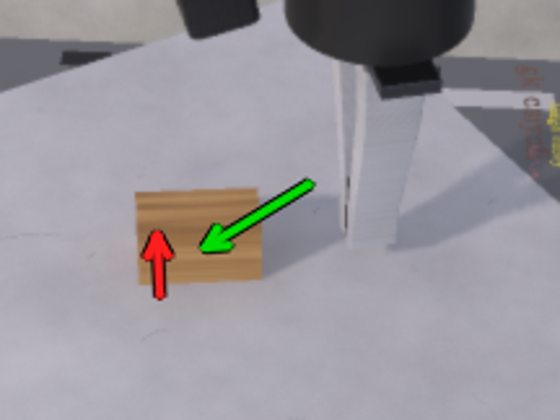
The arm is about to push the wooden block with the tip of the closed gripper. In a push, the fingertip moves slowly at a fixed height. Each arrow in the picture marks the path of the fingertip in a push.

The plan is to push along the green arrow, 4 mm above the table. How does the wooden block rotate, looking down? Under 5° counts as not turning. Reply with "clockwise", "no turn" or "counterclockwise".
clockwise
